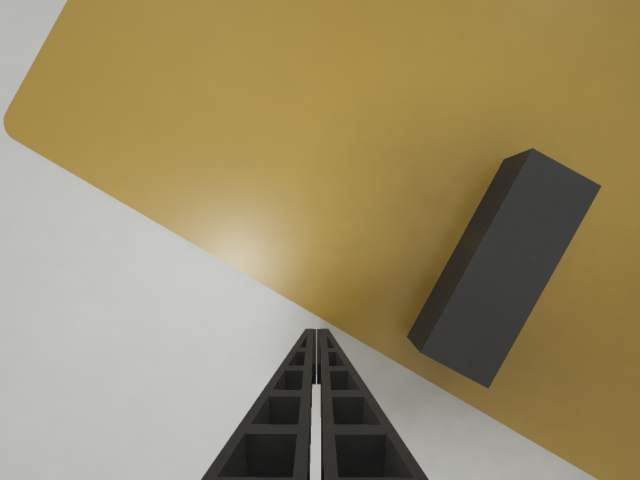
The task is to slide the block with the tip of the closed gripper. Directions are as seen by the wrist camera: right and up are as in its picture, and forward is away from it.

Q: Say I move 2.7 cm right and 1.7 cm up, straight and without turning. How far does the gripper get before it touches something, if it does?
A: All the way

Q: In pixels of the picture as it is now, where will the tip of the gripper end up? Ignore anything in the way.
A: (383, 294)

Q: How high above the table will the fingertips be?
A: 1.2 cm
